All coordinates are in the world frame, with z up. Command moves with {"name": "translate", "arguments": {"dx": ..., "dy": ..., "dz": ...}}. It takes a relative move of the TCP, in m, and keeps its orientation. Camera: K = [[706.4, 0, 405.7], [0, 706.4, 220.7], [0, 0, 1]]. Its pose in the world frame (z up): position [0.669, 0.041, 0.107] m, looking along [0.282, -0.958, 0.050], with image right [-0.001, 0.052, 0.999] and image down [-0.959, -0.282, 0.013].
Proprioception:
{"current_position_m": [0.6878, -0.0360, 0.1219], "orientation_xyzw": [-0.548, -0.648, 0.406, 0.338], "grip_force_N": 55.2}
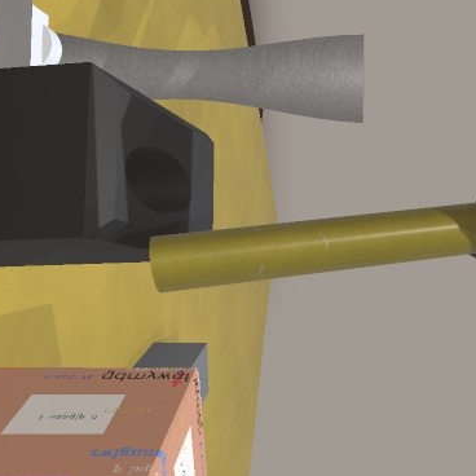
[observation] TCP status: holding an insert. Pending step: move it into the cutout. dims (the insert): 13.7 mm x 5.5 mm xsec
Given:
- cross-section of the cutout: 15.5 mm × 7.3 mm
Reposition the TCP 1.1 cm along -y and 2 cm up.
{"name": "translate", "arguments": {"dx": 0.0000, "dy": -0.0110, "dz": 0.0200}}
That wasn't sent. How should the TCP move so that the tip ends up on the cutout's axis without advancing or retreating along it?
{"name": "translate", "arguments": {"dx": 0.0108, "dy": -0.0049, "dz": 0.0009}}
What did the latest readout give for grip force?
55.2 N
